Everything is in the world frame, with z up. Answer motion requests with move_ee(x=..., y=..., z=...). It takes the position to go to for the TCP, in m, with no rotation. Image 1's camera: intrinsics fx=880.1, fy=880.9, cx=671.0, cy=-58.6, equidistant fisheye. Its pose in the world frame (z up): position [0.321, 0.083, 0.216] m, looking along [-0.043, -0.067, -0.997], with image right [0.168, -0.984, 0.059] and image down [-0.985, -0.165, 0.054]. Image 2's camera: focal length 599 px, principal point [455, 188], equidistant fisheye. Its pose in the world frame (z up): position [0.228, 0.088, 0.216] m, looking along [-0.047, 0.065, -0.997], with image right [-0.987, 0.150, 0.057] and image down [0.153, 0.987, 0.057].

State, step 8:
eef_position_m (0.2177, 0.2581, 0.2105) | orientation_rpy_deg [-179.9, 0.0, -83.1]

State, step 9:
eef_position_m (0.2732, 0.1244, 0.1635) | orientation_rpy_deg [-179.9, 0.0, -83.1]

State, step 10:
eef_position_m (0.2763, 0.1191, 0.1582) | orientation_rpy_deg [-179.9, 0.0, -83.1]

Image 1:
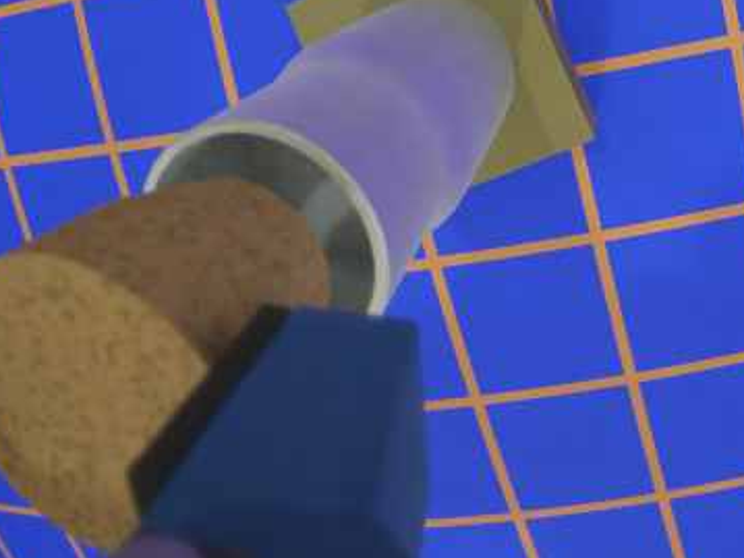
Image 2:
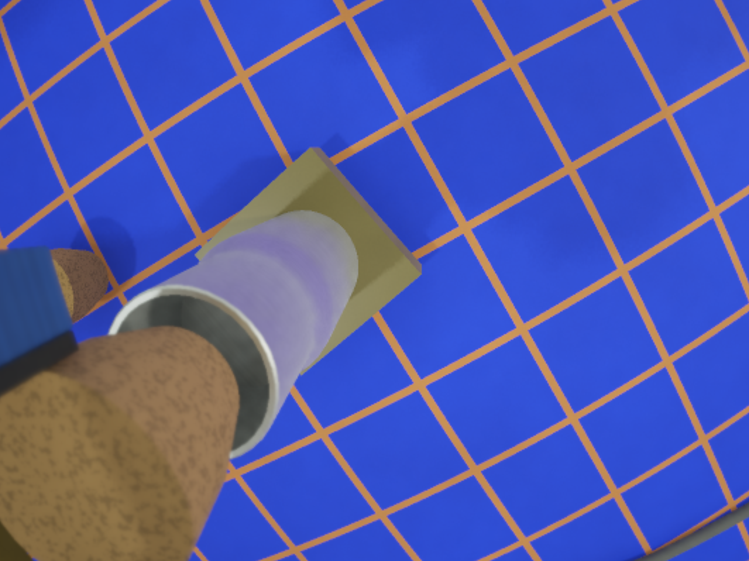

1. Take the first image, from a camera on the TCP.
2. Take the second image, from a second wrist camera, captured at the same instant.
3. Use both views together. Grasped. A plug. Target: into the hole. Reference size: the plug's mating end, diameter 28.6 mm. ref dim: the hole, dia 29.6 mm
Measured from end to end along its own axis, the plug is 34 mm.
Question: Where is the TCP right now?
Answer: (0.2763, 0.1191, 0.1582)
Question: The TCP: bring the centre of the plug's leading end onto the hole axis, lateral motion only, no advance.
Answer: move_ee(x=0.2763, y=0.1190, z=0.1582)
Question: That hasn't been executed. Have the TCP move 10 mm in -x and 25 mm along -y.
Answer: move_ee(x=0.2663, y=0.0941, z=0.1582)
